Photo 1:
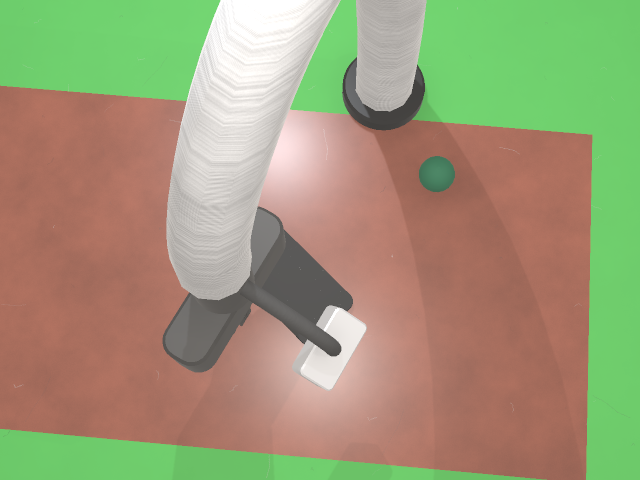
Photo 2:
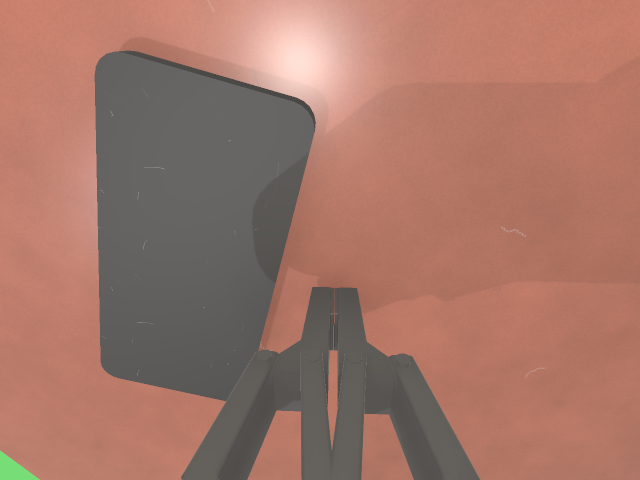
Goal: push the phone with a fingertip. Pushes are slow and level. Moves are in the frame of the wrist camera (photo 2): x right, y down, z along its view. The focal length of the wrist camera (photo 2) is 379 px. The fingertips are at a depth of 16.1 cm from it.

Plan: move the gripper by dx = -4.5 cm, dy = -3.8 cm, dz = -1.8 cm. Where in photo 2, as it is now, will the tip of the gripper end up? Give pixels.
[215, 214]

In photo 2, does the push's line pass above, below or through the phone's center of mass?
Above it

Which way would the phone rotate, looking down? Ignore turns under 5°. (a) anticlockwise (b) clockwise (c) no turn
a

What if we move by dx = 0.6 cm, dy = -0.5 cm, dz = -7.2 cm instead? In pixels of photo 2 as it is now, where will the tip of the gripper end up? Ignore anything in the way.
[373, 337]

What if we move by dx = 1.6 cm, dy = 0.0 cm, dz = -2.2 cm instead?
[380, 315]

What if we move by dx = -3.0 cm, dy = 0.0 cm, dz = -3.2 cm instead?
[250, 321]
